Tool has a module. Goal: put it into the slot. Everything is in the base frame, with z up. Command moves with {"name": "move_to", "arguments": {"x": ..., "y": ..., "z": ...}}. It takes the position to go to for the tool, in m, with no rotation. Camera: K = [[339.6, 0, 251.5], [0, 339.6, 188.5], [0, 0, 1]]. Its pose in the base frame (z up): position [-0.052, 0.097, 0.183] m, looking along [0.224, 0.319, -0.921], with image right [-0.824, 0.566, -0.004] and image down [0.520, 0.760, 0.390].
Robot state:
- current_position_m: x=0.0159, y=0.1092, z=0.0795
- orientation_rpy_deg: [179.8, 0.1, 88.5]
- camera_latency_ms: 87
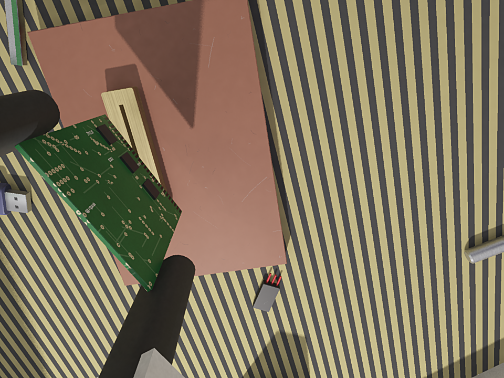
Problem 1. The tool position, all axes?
x=0.0159, y=0.1092, z=0.0795
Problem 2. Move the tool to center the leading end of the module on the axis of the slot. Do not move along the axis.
{"name": "move_to", "arguments": {"x": 0.0245, "y": 0.1063, "z": 0.0795}}
